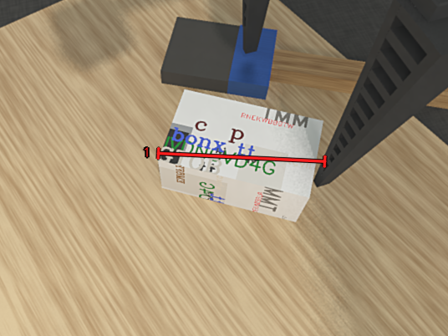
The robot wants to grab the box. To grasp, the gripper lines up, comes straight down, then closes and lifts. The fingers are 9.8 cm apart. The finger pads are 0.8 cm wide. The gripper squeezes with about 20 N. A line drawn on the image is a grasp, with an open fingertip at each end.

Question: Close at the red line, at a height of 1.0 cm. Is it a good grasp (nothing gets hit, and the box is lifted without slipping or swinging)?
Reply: Yes.
